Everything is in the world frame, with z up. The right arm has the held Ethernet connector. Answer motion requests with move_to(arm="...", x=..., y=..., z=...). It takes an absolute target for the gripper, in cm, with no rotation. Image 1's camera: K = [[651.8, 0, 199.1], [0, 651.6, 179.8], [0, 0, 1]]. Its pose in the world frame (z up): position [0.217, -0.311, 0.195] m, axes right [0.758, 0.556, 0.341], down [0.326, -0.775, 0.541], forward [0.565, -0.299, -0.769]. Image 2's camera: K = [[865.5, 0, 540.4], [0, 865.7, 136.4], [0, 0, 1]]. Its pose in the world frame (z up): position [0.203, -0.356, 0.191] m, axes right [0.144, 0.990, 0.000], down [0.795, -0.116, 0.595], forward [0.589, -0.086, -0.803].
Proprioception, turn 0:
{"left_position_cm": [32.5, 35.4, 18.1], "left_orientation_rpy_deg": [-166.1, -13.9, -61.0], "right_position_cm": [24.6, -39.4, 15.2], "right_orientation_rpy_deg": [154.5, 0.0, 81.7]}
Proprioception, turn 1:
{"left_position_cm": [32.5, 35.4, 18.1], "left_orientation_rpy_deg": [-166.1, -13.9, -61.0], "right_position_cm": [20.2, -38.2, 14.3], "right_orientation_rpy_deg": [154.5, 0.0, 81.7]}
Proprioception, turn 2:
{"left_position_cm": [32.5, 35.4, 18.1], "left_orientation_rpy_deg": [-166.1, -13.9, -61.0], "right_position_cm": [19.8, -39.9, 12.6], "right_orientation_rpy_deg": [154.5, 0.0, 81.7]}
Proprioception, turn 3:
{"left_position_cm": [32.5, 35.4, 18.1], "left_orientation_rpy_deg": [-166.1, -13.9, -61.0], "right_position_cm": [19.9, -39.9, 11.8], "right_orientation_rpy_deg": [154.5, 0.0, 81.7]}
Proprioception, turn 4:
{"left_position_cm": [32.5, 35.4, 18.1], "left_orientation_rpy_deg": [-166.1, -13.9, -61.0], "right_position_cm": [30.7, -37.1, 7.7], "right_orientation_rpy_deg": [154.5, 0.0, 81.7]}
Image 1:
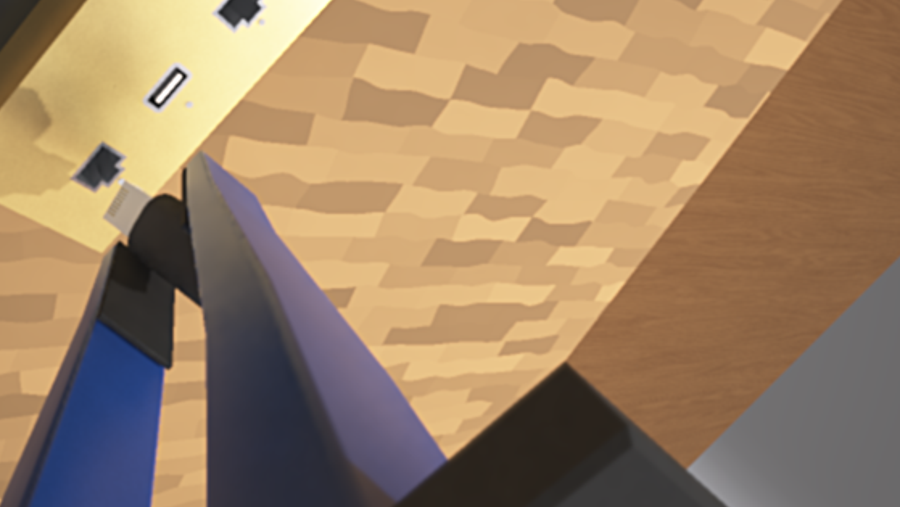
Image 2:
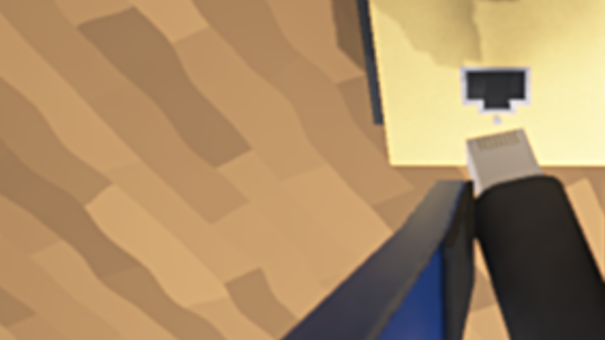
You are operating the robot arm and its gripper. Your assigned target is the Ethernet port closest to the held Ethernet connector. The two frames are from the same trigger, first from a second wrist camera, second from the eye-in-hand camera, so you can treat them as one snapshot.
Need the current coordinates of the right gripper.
[30.7, -37.1, 7.7]
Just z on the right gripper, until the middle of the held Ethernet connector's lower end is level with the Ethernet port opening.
move_to(arm="right", x=30.7, y=-37.1, z=6.2)
